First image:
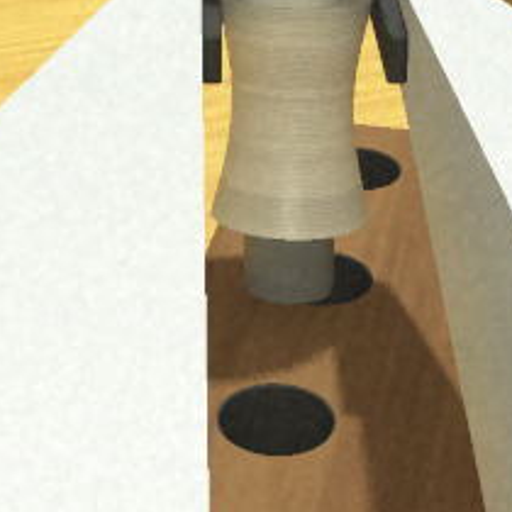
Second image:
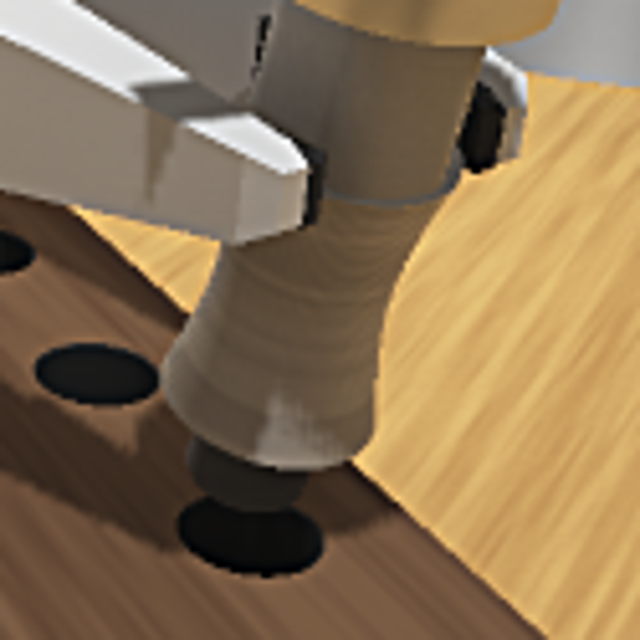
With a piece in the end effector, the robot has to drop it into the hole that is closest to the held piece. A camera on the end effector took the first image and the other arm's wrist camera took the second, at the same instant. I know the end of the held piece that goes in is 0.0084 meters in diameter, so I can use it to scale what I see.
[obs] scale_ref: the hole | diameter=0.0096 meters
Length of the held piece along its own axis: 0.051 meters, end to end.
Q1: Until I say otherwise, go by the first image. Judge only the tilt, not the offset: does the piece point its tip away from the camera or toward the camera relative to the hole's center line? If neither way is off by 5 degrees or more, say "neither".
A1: toward
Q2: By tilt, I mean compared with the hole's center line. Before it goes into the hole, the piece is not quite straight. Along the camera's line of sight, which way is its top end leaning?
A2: Away from the camera
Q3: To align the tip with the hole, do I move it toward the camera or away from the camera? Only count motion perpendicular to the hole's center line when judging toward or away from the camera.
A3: away
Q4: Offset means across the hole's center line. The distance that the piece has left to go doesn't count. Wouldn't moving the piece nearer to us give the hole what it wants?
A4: No
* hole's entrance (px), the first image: (320, 277)
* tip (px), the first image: (288, 287)
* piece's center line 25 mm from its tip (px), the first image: (294, 23)
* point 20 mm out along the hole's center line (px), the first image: (324, 85)
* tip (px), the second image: (245, 473)
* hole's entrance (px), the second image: (250, 533)
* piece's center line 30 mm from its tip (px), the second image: (353, 109)
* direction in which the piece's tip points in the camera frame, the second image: [-0.12, 0.83, 0.54]
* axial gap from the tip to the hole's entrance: 1 mm
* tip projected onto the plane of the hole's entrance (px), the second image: (242, 489)
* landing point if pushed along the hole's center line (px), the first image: (287, 301)
